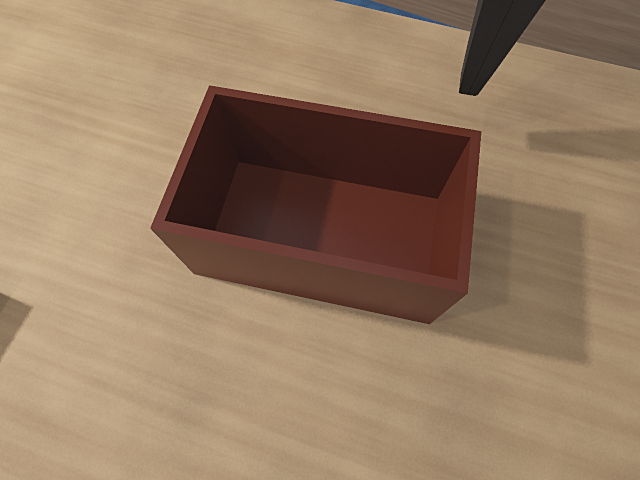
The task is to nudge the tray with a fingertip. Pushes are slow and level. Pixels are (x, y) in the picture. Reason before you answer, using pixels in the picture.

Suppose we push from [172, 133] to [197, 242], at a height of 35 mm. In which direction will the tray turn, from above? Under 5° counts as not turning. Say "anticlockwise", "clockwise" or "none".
Center of mass: [323, 214]
Looking along the push, its line passes 55 mm right of the center of mass.
Pushing on the right turns it counterclockwise.
Answer: anticlockwise
